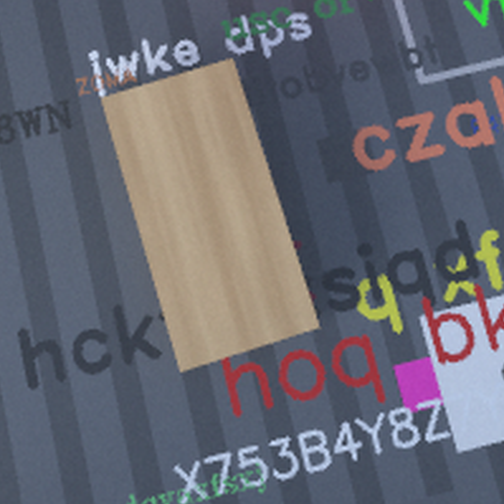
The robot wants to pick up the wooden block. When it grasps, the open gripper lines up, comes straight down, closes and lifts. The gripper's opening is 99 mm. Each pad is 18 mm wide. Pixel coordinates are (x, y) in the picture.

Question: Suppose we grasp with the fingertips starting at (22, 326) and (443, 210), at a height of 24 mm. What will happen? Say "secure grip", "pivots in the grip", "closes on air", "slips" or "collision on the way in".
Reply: closes on air
